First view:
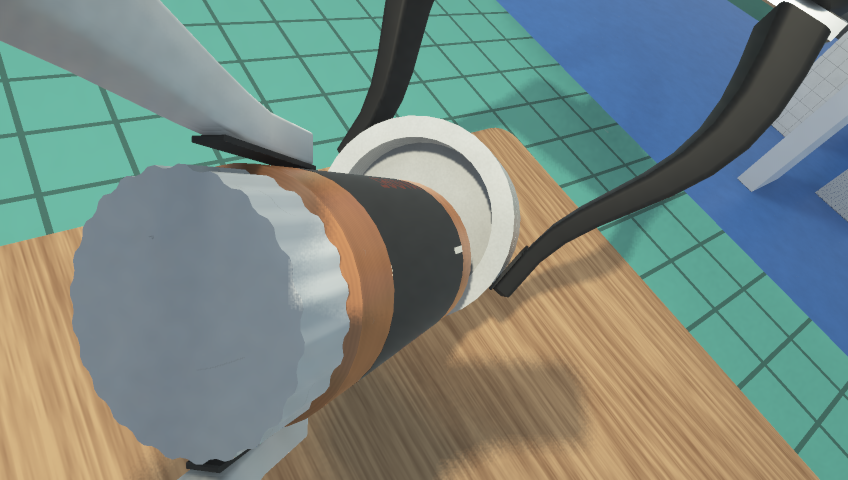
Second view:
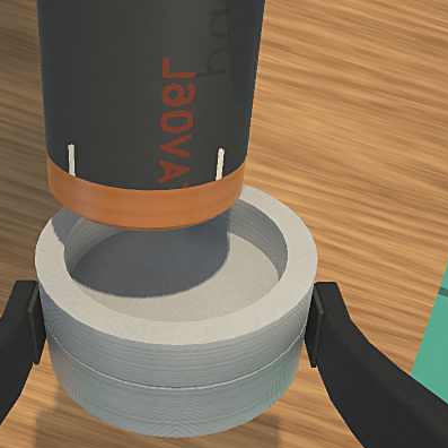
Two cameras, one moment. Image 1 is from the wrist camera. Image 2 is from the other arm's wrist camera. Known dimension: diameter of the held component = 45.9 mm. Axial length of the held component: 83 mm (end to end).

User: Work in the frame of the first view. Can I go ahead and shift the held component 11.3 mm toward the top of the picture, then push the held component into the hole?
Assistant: No. Swing the held component's back end 2 deg toward the top of the picture and 5 deg toward the viewer, pivoting on its leading end. Then make that move, and guide it straight in.
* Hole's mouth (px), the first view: [410, 218]
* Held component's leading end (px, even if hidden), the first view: [399, 255]
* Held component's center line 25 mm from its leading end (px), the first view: [362, 265]
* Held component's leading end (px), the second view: [145, 186]
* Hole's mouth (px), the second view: [175, 246]
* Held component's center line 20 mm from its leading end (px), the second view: [147, 104]
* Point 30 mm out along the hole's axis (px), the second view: [176, 131]
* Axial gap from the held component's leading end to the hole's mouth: 11.1 mm
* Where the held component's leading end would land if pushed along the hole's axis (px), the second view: [146, 224]
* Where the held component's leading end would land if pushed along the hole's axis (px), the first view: [409, 253]
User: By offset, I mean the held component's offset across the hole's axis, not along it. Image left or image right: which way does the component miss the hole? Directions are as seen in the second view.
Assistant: Image left
